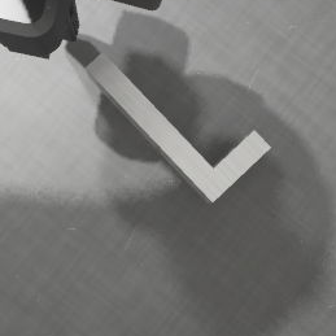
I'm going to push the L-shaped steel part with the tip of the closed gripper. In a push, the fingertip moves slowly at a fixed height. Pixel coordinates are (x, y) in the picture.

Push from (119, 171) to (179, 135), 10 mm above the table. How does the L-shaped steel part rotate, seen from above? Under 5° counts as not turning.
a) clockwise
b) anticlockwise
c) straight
c
